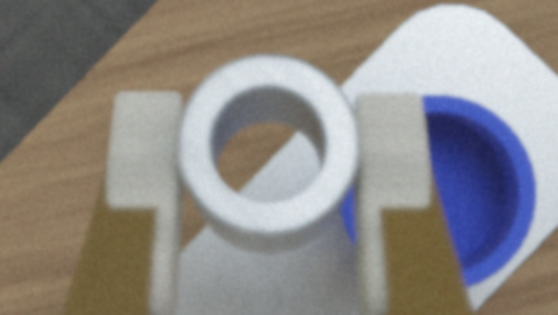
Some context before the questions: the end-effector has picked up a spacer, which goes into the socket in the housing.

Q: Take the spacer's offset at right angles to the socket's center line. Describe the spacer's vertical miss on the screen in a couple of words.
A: Too far up
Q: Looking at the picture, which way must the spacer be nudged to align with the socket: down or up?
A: Down
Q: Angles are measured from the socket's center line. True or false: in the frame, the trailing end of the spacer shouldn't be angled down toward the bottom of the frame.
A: False
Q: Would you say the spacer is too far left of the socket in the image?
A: Yes
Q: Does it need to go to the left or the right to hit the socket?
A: right
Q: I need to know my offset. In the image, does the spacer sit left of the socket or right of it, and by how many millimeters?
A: Left of it, 16 mm
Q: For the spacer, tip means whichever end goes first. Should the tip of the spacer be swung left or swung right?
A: It should be swung right.
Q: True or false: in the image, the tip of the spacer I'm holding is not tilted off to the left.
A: False
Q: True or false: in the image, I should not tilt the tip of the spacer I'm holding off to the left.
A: True
